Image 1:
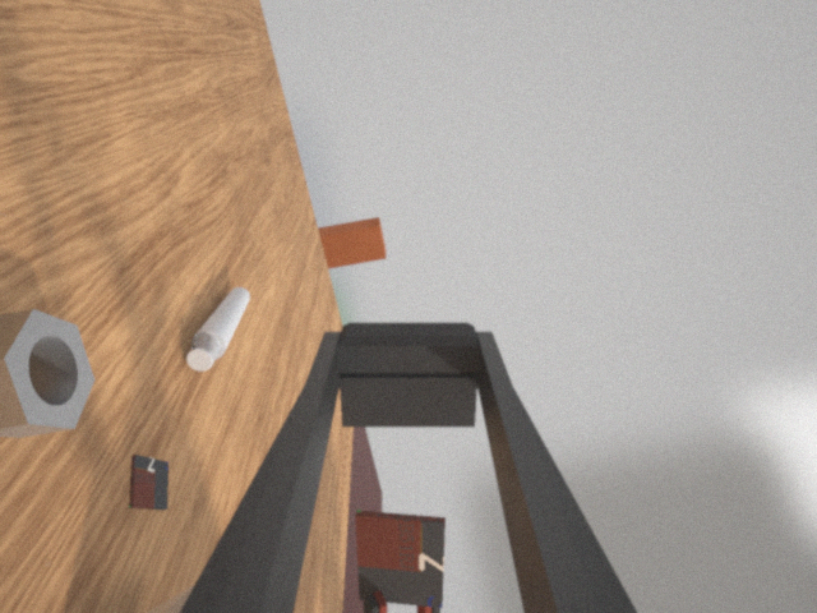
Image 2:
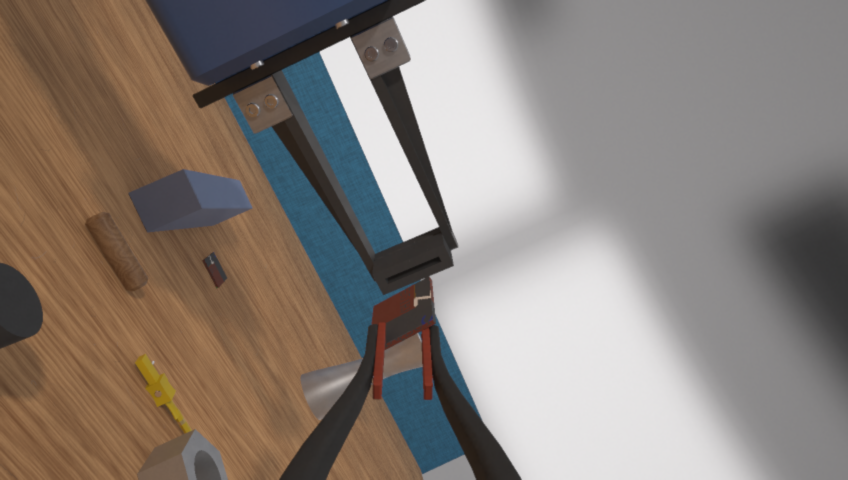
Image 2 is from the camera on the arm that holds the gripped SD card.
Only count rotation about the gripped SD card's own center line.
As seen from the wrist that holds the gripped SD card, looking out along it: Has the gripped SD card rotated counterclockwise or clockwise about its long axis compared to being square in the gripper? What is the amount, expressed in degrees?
counterclockwise, 32 deg
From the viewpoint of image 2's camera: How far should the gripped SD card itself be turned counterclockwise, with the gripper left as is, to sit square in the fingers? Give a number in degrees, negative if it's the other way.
-32
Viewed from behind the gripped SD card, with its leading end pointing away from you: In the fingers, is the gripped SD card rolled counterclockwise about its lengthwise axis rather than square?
yes
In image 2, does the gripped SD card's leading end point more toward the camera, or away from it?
away
